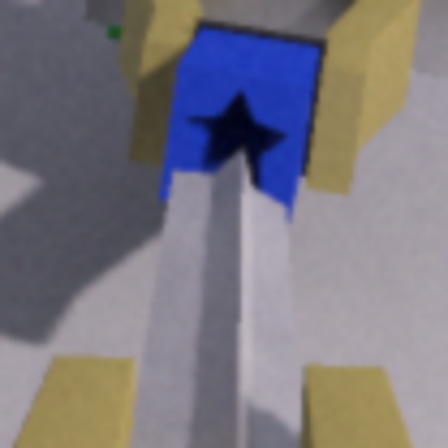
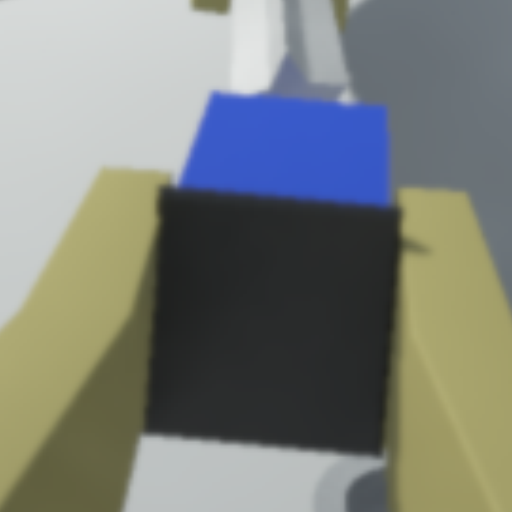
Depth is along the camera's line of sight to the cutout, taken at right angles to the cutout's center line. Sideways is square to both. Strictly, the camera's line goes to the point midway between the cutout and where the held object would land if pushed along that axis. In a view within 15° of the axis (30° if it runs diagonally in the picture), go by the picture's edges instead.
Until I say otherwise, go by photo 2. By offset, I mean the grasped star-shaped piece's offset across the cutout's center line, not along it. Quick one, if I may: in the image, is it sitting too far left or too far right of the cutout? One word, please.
left
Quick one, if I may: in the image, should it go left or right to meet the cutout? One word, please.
right
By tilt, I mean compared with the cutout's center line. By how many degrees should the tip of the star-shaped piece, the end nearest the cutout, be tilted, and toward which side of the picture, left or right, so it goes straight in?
7° to the left
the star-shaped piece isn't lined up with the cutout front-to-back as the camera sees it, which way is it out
back, away from the camera
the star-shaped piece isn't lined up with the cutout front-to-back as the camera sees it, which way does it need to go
forward, toward the camera
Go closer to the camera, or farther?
Closer.
